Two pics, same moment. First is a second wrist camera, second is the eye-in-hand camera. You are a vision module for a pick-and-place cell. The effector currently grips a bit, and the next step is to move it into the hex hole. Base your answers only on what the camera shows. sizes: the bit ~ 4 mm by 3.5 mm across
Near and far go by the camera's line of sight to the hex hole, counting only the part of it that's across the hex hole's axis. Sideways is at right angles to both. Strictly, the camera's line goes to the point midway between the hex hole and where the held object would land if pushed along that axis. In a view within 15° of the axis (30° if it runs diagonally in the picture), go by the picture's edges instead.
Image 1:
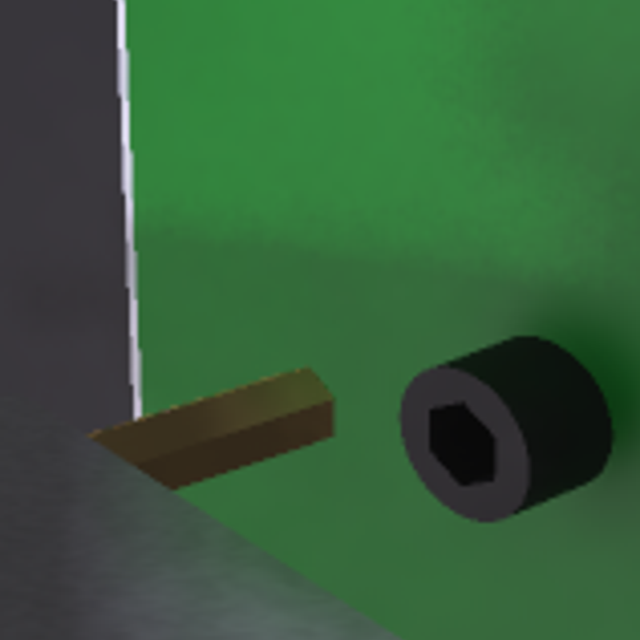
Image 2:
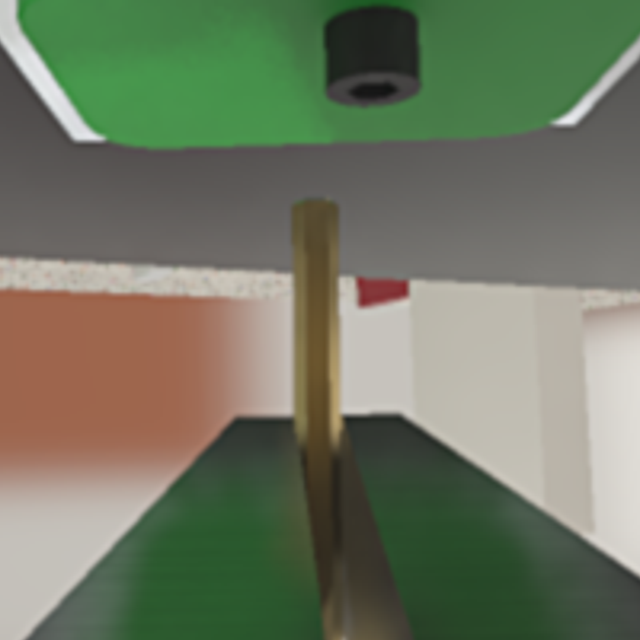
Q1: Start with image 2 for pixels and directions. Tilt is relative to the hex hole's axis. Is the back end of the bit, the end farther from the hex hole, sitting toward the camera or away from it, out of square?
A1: Away from it
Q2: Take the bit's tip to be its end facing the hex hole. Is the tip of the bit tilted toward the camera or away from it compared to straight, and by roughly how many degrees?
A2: Toward the camera, 1.9°
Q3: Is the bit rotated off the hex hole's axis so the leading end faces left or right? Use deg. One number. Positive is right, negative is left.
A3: 1.1
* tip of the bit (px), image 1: [312, 402]
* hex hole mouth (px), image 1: [461, 444]
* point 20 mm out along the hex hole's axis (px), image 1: [148, 570]
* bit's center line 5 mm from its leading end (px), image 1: [228, 430]
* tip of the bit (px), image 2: [315, 202]
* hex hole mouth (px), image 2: [373, 91]
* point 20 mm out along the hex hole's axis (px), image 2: [381, 320]
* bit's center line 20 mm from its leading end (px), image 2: [317, 436]
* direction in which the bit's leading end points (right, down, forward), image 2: [-0.01, -1.00, 0.06]
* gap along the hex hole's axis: 9.6 mm
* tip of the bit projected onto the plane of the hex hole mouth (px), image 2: [311, 94]
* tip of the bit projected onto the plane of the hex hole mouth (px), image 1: [458, 348]
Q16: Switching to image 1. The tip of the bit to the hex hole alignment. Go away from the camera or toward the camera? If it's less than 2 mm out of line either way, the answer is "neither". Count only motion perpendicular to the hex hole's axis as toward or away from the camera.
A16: away
